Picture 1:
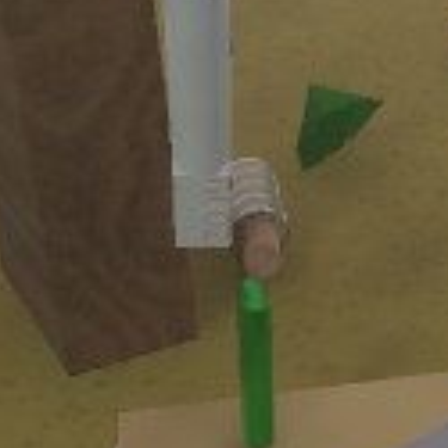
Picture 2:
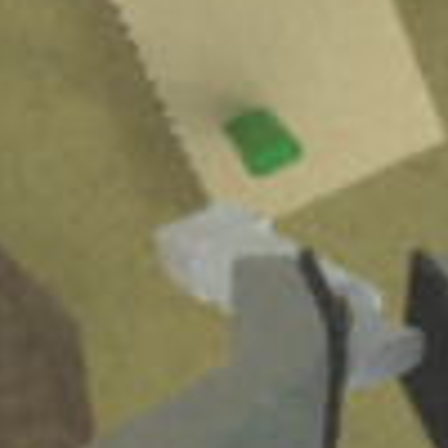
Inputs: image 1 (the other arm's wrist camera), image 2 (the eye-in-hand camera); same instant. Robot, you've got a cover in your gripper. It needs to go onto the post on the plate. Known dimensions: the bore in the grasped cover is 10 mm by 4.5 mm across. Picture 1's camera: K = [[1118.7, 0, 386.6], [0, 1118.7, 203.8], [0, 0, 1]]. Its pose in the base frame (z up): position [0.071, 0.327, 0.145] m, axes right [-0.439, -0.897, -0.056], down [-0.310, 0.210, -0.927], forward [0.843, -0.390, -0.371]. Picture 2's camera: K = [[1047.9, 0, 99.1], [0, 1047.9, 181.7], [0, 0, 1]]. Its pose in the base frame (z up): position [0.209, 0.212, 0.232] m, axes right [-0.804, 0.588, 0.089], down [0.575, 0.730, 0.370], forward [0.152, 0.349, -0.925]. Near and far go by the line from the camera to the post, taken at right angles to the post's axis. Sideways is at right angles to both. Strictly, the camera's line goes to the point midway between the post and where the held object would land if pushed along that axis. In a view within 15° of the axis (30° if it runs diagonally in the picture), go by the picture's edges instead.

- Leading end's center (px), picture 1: [204, 220]
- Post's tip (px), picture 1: [252, 289]
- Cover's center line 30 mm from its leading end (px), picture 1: [198, 46]
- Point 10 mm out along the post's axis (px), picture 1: [250, 223]
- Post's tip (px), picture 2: [276, 160]
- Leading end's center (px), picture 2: [198, 237]
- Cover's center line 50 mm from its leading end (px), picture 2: [368, 344]
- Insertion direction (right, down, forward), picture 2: [-0.06, -0.31, 0.95]
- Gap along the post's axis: 4.5 mm
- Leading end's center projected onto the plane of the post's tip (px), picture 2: [194, 228]
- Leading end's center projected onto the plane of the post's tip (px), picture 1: [205, 247]
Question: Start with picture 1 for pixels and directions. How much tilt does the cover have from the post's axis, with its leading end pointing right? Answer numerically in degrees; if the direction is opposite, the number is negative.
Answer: -0.7
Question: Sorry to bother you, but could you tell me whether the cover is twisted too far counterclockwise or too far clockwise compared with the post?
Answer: Clockwise
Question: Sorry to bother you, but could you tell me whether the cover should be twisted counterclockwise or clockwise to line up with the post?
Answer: Counterclockwise
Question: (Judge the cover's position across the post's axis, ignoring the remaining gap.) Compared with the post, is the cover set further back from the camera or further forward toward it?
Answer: Further back
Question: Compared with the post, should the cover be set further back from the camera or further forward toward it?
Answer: Further forward
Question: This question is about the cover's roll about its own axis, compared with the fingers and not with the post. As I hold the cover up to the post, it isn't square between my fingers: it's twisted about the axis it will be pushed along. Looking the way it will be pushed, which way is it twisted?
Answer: Counterclockwise
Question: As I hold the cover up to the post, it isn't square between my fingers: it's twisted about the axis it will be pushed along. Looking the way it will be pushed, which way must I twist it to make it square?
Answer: Clockwise
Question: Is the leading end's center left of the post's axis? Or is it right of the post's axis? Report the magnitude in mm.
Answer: Left, 6.7 mm
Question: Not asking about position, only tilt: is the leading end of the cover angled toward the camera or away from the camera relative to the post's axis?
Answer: Away
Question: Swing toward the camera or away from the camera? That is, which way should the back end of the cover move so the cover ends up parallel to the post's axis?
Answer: Away
